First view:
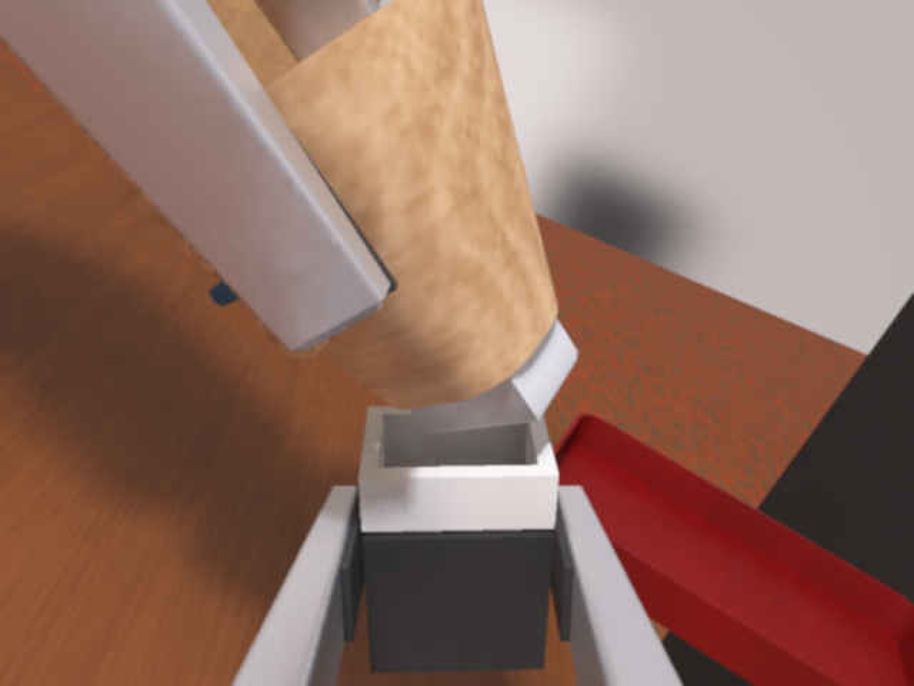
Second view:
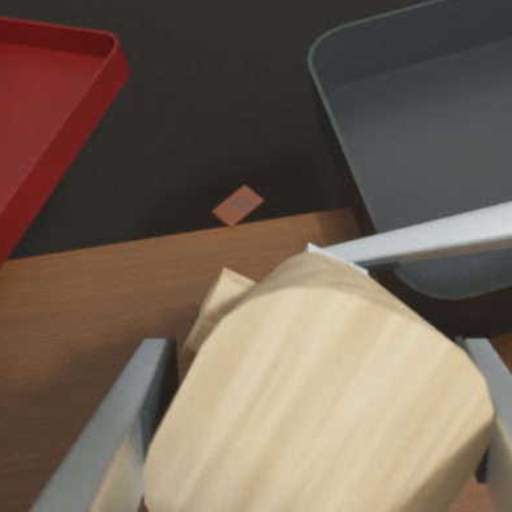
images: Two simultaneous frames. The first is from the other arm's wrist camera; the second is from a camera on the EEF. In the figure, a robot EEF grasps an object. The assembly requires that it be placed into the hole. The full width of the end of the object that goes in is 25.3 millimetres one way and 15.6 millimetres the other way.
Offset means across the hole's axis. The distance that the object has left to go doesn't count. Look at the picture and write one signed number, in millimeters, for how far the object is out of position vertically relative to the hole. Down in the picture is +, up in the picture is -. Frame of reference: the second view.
-8 mm
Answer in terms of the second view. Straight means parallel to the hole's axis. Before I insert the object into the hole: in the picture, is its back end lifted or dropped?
Dropped
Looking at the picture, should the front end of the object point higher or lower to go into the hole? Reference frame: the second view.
lower
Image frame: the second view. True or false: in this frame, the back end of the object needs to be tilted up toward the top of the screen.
True
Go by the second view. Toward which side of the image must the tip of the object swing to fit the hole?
Right
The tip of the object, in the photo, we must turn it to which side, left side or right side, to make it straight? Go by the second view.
right
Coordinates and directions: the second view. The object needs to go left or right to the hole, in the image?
Right
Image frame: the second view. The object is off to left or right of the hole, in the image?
Left
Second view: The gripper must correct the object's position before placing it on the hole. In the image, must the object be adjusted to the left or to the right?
To the right
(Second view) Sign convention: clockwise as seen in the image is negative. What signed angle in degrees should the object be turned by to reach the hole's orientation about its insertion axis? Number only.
37
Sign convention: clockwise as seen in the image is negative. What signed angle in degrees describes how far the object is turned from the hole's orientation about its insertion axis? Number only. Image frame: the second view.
-37
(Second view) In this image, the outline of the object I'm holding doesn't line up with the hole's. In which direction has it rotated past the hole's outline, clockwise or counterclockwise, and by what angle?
Clockwise, 37°.
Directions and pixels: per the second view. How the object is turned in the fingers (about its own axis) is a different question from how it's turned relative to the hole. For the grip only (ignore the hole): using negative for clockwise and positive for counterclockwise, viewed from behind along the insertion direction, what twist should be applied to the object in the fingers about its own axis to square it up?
27°
